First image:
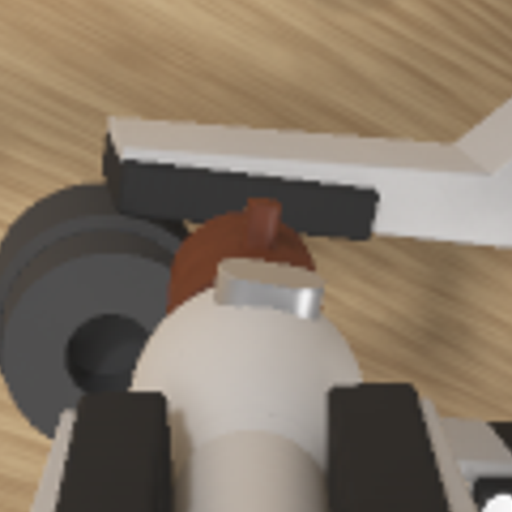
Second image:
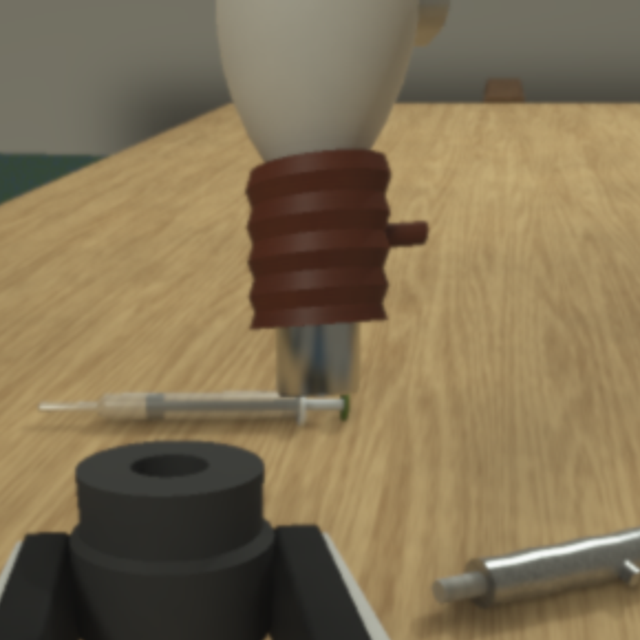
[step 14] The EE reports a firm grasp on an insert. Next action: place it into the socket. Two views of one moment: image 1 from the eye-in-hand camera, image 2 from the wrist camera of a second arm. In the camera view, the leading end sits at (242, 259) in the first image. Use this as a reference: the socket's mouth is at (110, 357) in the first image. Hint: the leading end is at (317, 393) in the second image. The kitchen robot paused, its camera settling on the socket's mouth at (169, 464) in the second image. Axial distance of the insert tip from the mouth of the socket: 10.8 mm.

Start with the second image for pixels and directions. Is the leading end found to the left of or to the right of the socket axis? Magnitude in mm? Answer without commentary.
Right, 17.4 mm
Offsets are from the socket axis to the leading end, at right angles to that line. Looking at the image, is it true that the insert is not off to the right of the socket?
No
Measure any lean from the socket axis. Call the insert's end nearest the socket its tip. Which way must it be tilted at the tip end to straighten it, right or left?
left
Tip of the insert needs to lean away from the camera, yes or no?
Yes
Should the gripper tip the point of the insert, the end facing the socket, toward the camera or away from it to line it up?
Away from it
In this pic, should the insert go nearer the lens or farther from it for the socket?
Farther
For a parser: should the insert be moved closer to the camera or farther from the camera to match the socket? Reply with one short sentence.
It should be moved farther from the camera.
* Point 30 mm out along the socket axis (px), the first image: (130, 478)
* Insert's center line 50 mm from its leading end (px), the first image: (250, 491)
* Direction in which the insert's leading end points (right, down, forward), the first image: [0.00, -0.46, 0.89]
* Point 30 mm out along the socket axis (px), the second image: (161, 208)
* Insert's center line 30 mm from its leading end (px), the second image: (316, 80)
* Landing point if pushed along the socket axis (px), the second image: (312, 487)
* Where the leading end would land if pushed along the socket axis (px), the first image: (228, 227)
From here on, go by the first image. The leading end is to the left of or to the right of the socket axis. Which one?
Right
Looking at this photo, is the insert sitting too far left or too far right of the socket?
It's sitting too far right.
